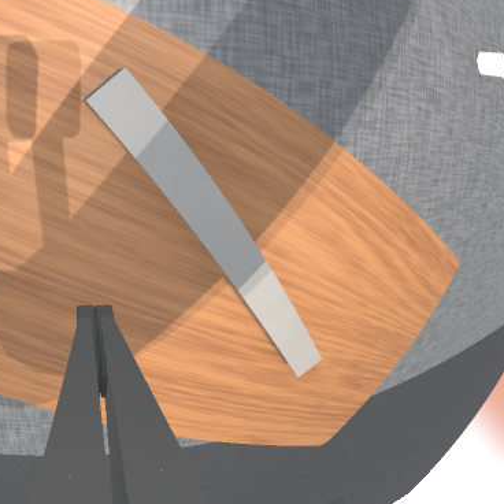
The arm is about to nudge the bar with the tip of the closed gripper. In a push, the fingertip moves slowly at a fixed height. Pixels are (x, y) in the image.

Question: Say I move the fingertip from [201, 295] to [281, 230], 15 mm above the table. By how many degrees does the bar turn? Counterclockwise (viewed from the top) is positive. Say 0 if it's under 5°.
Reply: 21
